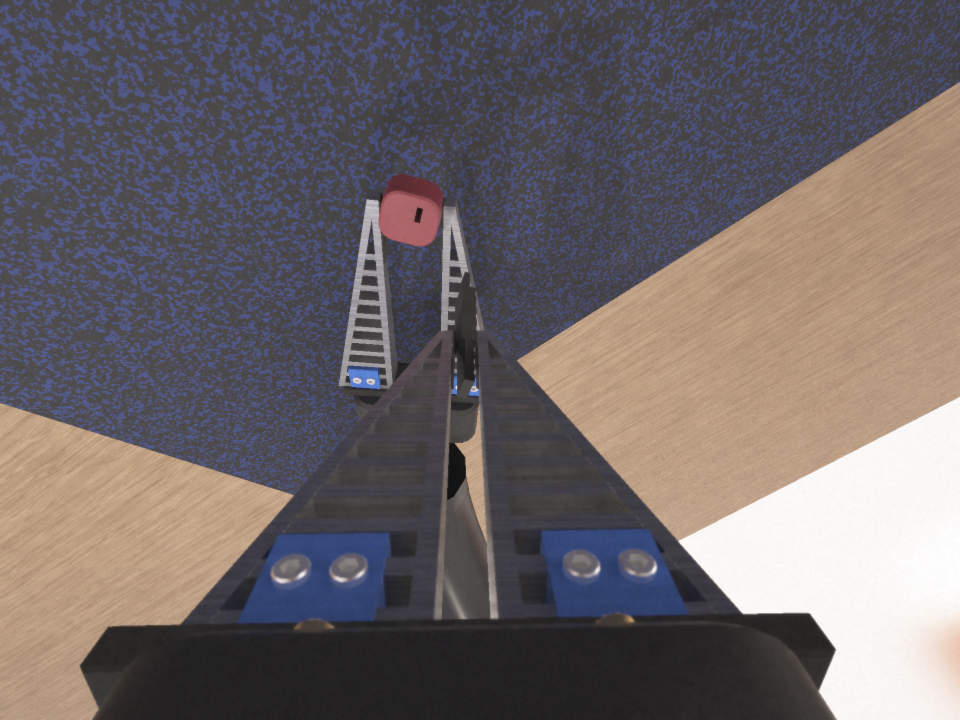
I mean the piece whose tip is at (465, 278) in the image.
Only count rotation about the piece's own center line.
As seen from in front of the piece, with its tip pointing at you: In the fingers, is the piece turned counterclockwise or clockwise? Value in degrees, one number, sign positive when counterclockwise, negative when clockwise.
+17.2
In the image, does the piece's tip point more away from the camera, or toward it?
Away
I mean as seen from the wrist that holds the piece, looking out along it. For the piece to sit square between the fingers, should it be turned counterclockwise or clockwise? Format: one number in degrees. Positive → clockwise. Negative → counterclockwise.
-17.2
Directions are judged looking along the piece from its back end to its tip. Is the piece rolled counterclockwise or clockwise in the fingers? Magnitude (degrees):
Clockwise, 17.2°
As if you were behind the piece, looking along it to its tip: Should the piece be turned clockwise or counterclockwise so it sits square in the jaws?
Counterclockwise
